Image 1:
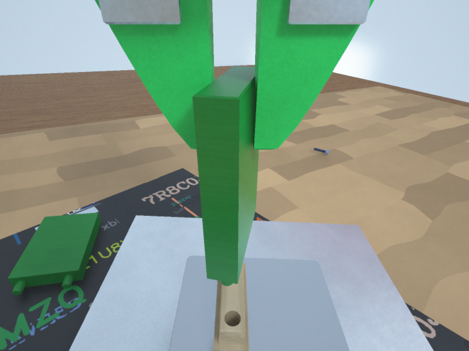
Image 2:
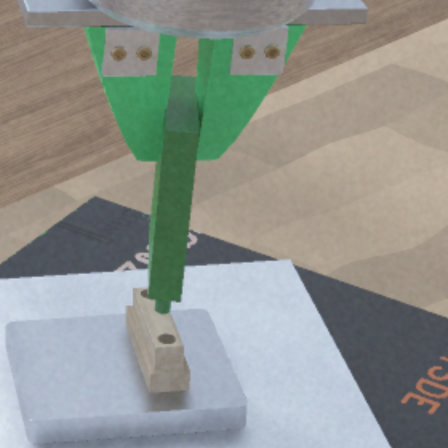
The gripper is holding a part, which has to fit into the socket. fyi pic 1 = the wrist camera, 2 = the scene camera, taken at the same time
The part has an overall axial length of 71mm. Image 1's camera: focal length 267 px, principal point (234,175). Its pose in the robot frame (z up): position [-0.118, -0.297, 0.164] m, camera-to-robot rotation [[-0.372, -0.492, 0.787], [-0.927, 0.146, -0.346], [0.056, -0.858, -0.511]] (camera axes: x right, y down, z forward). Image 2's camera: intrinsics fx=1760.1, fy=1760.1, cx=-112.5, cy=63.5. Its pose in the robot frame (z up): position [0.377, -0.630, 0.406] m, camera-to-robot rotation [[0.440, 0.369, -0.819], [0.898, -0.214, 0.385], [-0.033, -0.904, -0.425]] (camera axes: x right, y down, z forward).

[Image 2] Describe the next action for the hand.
Tilt the part's rear end 3° to the left, pivoting on its tip. Turn it 12° anticlockwise, as seen from its rear end. Move the part 1.1 mm to the left and 5.4 mm further from the camera. Then guide it straight in.
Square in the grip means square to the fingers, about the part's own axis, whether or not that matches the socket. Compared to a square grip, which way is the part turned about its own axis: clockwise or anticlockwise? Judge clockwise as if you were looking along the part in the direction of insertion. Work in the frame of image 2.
clockwise
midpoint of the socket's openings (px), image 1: (232,286)
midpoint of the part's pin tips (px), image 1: (235,252)
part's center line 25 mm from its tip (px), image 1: (235,205)
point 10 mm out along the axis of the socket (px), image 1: (234,270)
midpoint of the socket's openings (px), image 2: (157,315)
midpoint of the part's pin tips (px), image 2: (162,288)
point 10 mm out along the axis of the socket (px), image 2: (158,291)
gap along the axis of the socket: 14.6 mm
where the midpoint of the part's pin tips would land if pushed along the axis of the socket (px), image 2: (160,324)
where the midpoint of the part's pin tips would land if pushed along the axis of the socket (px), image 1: (233,275)
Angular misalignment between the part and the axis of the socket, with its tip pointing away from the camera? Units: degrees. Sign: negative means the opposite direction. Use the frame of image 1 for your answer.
0
